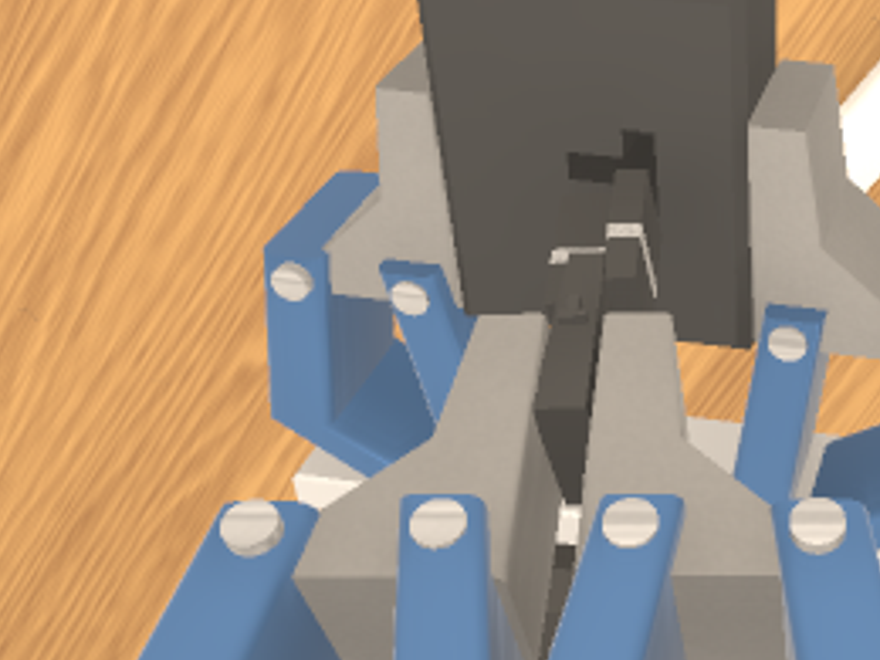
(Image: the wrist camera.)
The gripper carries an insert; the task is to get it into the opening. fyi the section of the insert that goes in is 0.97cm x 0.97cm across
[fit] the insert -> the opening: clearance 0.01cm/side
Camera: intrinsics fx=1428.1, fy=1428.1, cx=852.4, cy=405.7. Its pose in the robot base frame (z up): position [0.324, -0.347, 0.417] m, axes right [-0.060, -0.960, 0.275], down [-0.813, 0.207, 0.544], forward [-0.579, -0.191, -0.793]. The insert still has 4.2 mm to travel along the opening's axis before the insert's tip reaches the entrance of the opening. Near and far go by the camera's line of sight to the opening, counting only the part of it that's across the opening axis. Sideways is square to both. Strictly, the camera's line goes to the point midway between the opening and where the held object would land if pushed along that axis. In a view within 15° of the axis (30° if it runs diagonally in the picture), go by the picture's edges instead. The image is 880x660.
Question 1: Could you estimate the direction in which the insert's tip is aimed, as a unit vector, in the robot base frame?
[0.30, -0.27, -0.92]
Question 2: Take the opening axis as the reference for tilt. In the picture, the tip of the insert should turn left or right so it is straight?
right
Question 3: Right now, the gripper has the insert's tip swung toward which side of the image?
Left
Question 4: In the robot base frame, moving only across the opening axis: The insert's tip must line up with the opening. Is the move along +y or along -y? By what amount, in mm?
1 mm +y
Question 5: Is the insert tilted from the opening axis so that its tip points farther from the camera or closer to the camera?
closer
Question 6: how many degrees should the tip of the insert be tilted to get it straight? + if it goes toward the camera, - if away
-8.7°
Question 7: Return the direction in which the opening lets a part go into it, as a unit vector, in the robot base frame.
[-0.01, -0.43, -0.90]
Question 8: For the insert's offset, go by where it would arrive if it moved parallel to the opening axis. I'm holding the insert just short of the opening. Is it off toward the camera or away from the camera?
It's off away from the camera.
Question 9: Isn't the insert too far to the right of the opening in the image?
Yes
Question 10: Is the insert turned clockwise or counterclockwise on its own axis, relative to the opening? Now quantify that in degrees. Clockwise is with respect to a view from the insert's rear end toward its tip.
3.1° counterclockwise
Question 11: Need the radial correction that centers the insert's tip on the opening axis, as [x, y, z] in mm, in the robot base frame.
[1.7, 0.7, -0.3]
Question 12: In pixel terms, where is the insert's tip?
[609, 202]
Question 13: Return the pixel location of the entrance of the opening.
[612, 170]
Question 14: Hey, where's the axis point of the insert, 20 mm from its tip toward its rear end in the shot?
[590, 346]
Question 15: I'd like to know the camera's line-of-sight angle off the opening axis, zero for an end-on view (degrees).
32.4
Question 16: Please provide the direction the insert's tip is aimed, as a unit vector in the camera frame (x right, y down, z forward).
[-0.01, -0.80, 0.61]
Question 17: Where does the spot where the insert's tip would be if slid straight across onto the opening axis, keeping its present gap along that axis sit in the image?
[600, 187]
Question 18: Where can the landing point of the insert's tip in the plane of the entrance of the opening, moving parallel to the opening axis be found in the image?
[621, 184]
